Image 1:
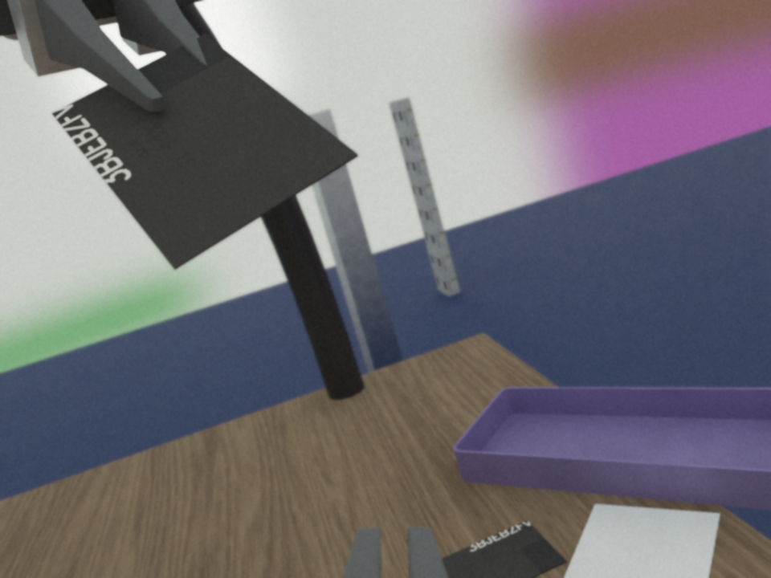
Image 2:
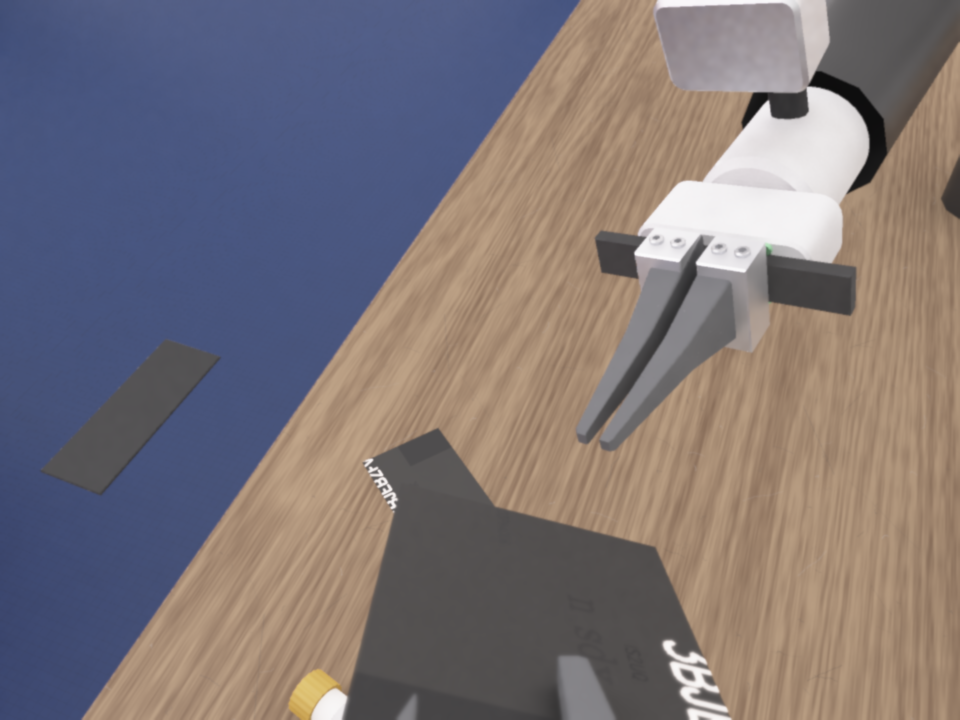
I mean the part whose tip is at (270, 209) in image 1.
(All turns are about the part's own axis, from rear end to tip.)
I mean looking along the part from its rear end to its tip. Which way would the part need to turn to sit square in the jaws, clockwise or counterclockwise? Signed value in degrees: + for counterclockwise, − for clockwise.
16
